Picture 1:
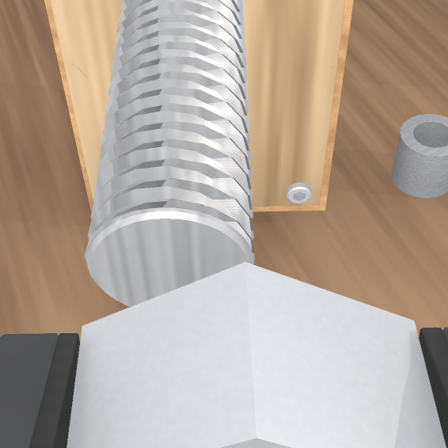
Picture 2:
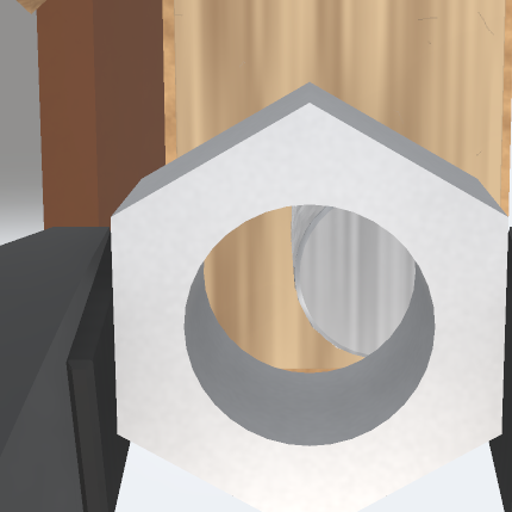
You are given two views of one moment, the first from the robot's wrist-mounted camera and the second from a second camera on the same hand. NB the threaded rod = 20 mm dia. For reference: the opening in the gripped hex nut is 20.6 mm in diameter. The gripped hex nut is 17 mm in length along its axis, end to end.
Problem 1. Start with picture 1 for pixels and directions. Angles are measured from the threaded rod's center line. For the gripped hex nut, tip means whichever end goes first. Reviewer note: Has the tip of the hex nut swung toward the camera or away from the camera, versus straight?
The tip has swung 2° away from the camera.

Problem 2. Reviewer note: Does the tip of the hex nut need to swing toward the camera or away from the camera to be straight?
The tip needs to swing 2° toward the camera.

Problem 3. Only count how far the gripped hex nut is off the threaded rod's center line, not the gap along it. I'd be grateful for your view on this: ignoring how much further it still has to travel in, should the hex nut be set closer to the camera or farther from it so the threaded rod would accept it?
closer

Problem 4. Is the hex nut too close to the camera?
No.

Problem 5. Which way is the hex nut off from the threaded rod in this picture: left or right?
right

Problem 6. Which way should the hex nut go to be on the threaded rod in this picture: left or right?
left

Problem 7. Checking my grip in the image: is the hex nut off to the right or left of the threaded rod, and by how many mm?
Right, 8.3 mm
